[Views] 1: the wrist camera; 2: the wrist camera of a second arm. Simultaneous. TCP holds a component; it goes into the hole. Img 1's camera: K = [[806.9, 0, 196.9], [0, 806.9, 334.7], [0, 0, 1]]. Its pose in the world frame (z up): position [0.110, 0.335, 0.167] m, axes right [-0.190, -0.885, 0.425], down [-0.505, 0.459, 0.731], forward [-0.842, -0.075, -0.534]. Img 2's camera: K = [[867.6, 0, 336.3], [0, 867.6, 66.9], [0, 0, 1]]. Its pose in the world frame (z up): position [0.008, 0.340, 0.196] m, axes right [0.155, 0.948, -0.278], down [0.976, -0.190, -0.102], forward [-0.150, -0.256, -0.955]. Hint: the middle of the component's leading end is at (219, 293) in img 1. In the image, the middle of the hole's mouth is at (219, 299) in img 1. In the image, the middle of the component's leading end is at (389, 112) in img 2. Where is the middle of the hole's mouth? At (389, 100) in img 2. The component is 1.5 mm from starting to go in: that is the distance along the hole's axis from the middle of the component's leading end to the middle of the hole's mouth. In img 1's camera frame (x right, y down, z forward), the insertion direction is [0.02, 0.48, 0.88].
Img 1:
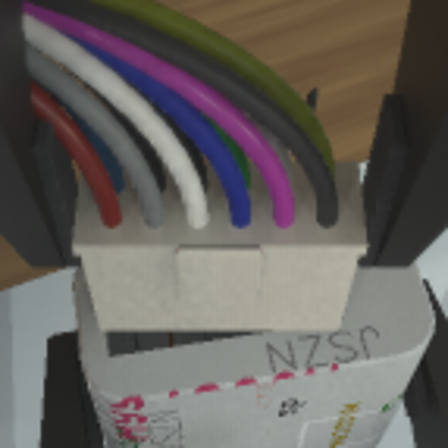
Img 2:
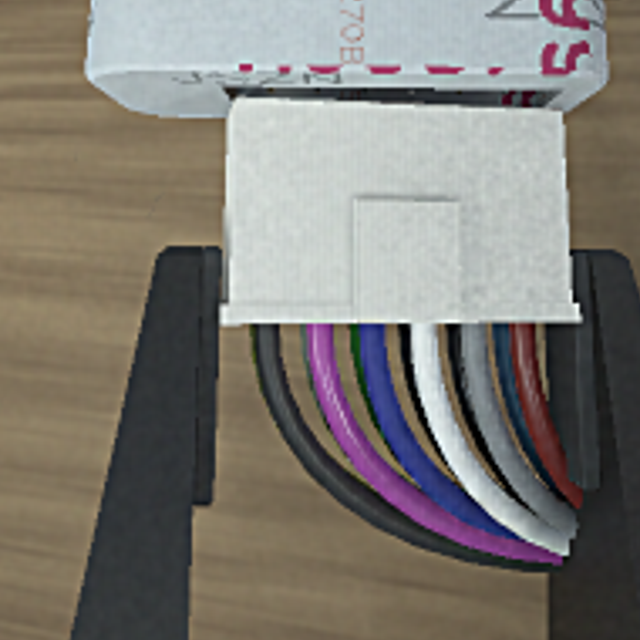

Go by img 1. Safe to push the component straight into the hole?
No. Roll the component 10.6° anticlockwise, as seen from its rear end. Then guide it straight in.
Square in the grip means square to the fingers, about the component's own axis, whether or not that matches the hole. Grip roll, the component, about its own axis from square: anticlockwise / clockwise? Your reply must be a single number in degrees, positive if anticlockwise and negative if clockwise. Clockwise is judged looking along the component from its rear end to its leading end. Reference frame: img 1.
0.0
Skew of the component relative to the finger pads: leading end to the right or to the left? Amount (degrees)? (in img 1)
0.0°
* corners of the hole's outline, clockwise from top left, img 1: (98, 279), (322, 245), (344, 319), (108, 357)
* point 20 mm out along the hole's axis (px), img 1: (220, 229)
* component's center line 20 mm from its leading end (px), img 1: (219, 222)
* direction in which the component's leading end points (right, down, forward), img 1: [0.02, 0.48, 0.88]
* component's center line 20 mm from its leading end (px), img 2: (390, 278)
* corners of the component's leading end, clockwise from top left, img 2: (234, 95), (562, 108), (516, 125), (227, 116)
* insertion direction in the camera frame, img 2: [0.01, -0.98, 0.22]
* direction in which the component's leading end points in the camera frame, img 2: [0.01, -0.98, 0.22]
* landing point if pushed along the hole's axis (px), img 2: (389, 100)
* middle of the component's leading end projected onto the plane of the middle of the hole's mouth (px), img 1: (219, 298)
